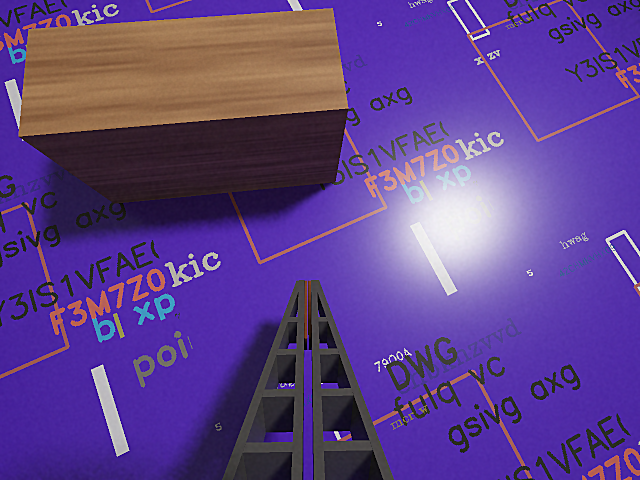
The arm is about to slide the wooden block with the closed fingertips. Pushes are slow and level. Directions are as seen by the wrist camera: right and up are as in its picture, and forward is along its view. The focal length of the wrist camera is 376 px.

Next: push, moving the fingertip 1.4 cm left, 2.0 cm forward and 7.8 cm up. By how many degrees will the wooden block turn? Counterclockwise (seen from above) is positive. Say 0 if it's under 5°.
21

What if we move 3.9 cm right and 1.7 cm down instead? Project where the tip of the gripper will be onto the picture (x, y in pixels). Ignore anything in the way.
(410, 331)
